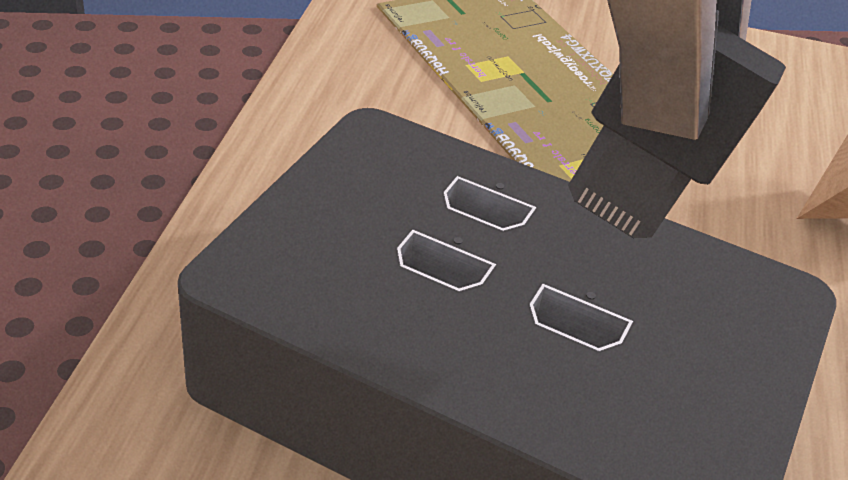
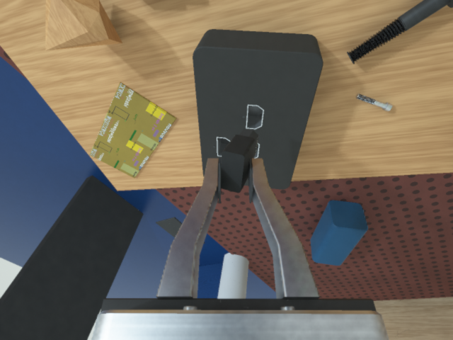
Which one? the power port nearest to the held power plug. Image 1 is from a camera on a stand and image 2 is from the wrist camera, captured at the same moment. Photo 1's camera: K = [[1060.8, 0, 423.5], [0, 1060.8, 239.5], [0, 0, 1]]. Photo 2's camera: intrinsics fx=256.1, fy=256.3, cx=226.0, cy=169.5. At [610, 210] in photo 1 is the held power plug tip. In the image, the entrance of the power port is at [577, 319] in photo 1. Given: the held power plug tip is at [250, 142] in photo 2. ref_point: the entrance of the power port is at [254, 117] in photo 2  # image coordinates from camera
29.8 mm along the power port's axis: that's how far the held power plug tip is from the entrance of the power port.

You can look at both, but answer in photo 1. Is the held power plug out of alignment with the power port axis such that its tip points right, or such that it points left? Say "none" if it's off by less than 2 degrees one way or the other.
left
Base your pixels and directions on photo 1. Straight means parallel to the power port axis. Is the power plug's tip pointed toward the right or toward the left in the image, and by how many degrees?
Toward the left, 14.9°
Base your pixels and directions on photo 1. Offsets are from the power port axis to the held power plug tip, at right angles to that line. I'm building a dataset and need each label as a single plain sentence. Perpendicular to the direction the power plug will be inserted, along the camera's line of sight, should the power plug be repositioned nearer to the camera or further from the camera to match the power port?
It should be repositioned nearer to the camera.
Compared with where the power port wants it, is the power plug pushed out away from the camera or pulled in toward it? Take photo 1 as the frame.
Pushed out
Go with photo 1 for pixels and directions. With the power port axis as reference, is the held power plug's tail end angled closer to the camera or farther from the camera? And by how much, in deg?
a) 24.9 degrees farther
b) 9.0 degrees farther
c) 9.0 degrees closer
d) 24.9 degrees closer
b
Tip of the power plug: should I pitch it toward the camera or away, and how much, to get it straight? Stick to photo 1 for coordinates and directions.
Away, 9.0°
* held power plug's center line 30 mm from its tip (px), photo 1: [691, 83]
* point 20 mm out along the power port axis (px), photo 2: [252, 134]
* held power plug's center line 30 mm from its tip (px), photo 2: [236, 164]
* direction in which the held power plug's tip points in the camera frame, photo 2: [0.33, -0.50, 0.80]
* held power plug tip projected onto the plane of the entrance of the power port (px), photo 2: [253, 117]
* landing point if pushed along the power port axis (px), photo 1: [580, 317]
